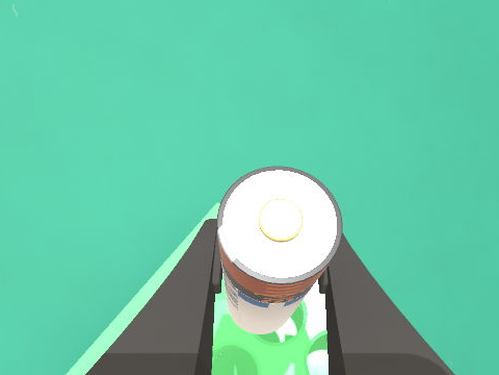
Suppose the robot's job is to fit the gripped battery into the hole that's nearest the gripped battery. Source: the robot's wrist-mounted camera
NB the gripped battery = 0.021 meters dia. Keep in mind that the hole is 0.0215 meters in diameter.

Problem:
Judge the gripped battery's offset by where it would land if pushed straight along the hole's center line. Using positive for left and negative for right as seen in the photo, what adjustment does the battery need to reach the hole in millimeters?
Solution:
-3.8 mm
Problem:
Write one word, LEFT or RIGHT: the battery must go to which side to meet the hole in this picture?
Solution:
RIGHT
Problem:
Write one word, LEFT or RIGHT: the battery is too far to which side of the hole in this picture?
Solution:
LEFT
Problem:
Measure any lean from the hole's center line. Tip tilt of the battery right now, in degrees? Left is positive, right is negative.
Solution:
+7°
